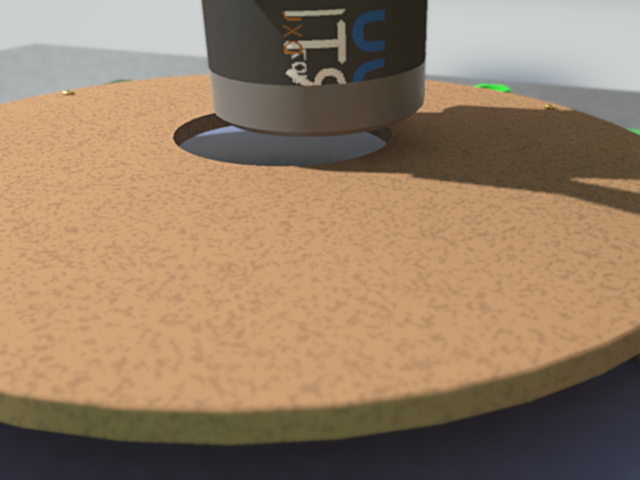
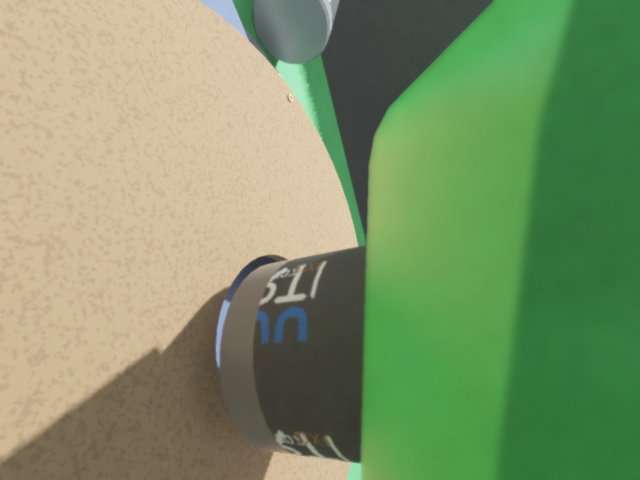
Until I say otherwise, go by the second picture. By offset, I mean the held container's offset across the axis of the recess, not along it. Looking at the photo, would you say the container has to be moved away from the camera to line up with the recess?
Yes
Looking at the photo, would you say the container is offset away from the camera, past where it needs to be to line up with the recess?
No
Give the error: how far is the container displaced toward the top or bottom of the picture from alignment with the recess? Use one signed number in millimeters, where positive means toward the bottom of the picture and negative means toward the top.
+5.1 mm
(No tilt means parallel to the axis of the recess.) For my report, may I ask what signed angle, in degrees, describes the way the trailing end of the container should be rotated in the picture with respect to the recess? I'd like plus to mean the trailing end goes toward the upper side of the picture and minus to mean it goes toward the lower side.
-3°
